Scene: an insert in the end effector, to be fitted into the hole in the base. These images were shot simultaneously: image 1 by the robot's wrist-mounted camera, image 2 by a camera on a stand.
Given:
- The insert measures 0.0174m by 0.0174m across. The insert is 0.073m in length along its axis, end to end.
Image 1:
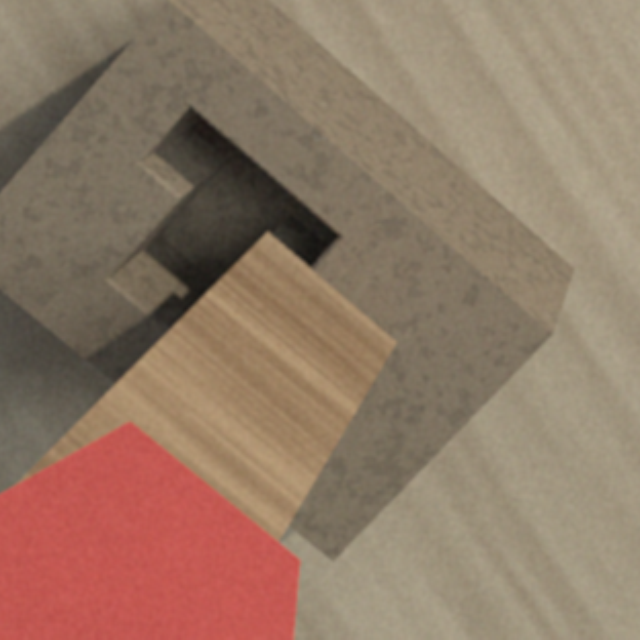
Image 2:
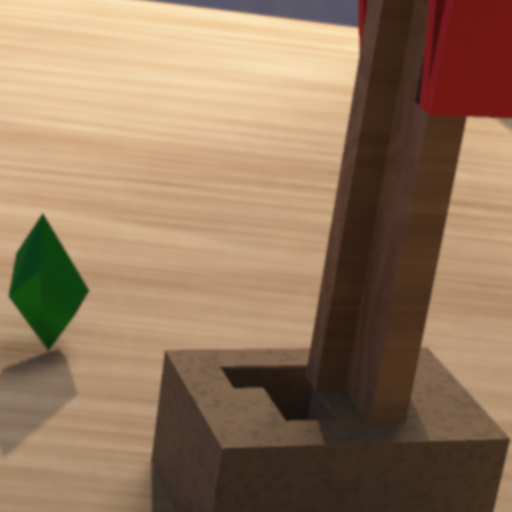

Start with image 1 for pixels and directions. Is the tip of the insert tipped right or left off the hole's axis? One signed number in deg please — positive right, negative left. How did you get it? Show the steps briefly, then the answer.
Tip at x=279, y=345
20 mm back along its center line: x=220, y=420
If it were straight, that would be at x=220, y=420
The difference has a component of 0.0 px right
At about 10.79 px/mm, that's 0.0 / 10.79 = 0.0 mm
Its rear end leans asin(0.0 / 20) = 0° that way
Final answer: 0

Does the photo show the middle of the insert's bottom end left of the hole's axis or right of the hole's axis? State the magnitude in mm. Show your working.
Tip at x=279, y=345, hole at x=203, y=240
Gap along the axis ≈ 0.1 mm
Pushed straight in, it lands at x=279, y=344
Its miss has a component of 68.6 px right
Scale that way ≈ 9.65 px/mm
Offset = 68.6 / 9.65 = 7.1 mm
Final answer: Right, 7.1 mm

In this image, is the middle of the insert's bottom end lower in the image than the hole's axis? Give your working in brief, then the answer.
Tip at x=279, y=345, hole at x=203, y=240
Gap along the axis ≈ 0.1 mm
Pushed straight in, it lands at x=279, y=344
Its miss has a component of 104.3 px down in the image
Scale that way ≈ 9.21 px/mm
Offset = 104.3 / 9.21 = 11.3 mm
Final answer: Yes

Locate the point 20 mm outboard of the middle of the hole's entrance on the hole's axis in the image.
x=133, y=303

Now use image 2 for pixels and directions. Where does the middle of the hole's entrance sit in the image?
x=292, y=392

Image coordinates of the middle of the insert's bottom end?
x=369, y=398

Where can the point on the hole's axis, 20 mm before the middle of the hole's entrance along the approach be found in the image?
x=310, y=285

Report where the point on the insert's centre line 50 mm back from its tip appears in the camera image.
x=421, y=121

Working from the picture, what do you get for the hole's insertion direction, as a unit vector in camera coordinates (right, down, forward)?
[-0.14, 0.90, 0.41]

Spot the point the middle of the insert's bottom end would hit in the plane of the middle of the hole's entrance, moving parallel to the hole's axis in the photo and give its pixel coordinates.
x=368, y=399
